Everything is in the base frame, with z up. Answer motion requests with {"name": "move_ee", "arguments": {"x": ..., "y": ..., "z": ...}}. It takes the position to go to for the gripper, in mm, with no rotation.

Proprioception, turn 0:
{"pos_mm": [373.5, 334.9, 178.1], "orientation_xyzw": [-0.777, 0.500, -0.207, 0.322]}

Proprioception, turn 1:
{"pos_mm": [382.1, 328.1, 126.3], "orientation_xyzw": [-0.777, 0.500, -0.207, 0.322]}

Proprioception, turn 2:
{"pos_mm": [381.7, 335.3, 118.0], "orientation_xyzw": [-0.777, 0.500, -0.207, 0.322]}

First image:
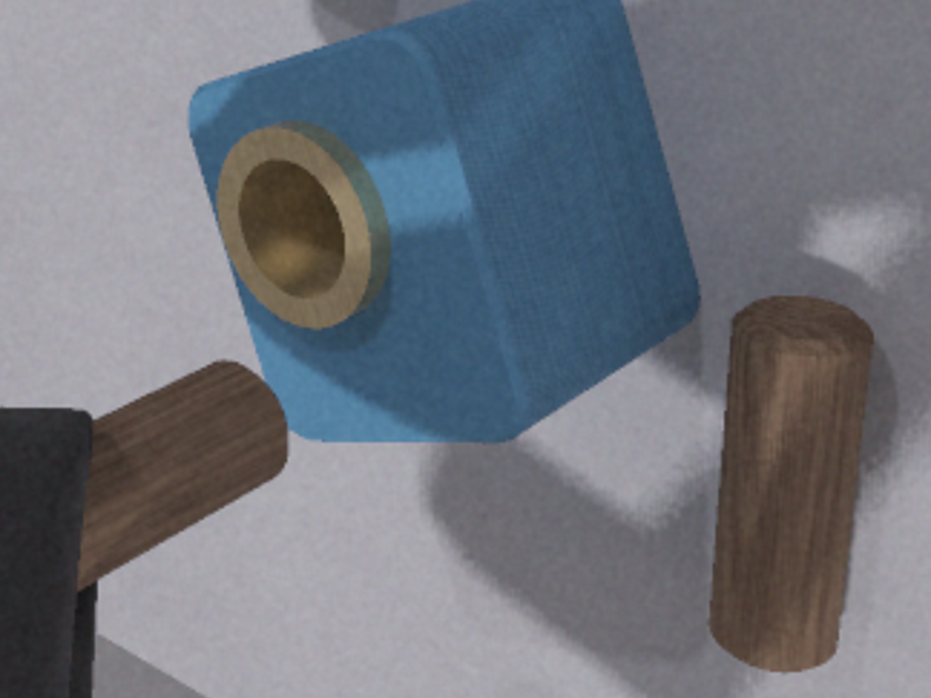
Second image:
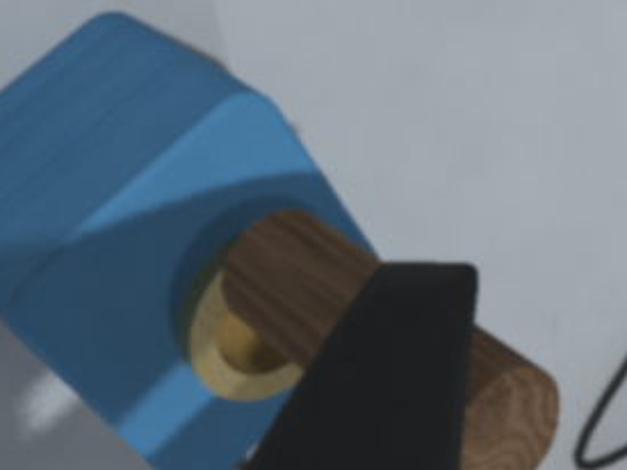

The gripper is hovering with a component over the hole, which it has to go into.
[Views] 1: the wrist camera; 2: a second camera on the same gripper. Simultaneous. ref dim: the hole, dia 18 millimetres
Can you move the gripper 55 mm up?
{"name": "move_ee", "arguments": {"x": 381.7, "y": 335.3, "z": 173.0}}
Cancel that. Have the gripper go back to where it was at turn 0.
{"name": "move_ee", "arguments": {"x": 373.5, "y": 334.9, "z": 178.1}}
